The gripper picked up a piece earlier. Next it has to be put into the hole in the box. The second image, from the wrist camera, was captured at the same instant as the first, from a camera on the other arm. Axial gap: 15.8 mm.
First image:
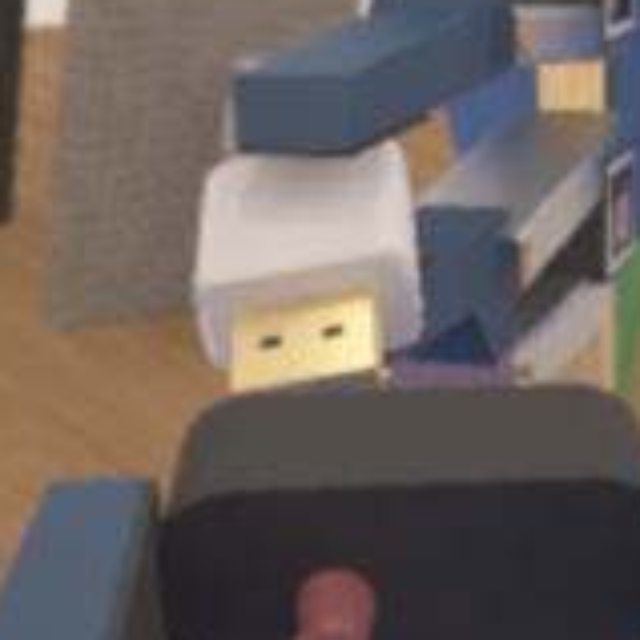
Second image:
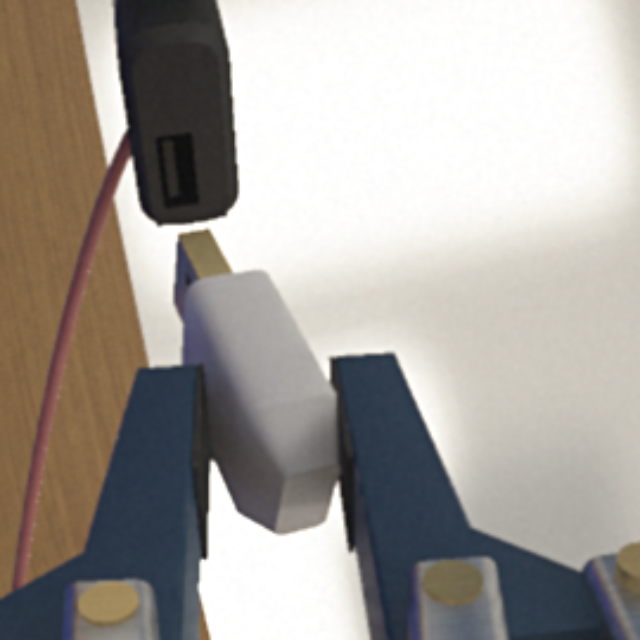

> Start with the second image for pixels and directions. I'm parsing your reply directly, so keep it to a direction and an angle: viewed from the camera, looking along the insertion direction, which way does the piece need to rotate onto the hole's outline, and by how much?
counterclockwise 9°
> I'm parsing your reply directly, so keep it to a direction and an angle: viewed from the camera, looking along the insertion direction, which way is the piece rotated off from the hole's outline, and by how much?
clockwise 9°
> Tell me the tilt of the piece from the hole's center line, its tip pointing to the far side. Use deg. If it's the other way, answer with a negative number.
-1
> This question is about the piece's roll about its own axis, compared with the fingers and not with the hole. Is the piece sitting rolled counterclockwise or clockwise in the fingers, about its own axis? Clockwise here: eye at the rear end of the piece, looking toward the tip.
clockwise
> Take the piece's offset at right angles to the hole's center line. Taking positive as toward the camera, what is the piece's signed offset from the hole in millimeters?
-3.0 mm
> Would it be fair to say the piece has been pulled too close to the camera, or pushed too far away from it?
pushed
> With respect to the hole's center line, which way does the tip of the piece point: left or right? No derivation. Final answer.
left
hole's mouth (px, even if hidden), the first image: (340, 488)
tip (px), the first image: (307, 400)
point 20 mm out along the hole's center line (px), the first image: (345, 375)
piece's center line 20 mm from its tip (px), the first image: (308, 266)
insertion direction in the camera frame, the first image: [0.01, 0.49, -0.87]
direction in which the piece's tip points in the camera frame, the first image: [0.04, 0.65, -0.75]
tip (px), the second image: (190, 265)
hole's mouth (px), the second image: (177, 171)
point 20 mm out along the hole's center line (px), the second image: (193, 269)
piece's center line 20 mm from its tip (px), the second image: (245, 376)
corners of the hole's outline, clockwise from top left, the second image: (154, 137), (191, 132), (199, 204), (164, 209)
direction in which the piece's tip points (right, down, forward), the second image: [-0.37, -0.71, 0.60]
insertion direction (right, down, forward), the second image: [-0.17, -0.74, 0.65]
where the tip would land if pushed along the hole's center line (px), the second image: (178, 188)
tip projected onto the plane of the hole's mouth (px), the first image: (299, 492)
